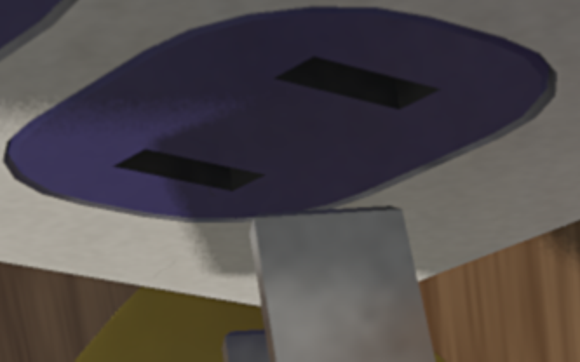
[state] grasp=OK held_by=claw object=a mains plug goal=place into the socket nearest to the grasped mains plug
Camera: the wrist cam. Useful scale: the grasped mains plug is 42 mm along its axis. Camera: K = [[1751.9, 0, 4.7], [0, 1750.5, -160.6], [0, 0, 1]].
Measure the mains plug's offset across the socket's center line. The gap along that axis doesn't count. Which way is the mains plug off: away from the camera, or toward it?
toward
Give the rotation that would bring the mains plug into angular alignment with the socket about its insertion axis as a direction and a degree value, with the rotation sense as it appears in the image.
clockwise 31.7 deg
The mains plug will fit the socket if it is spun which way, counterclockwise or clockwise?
clockwise
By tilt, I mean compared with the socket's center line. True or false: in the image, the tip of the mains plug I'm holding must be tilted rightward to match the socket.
True
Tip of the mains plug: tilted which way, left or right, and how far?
3.5° to the left
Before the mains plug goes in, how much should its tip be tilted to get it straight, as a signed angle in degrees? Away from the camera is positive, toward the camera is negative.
-6.4°
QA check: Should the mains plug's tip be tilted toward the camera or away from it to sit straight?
The tip should be tilted 6.4° toward the camera.
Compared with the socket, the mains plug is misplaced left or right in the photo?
Right
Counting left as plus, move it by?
0.9 mm
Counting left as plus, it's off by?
-0.9 mm
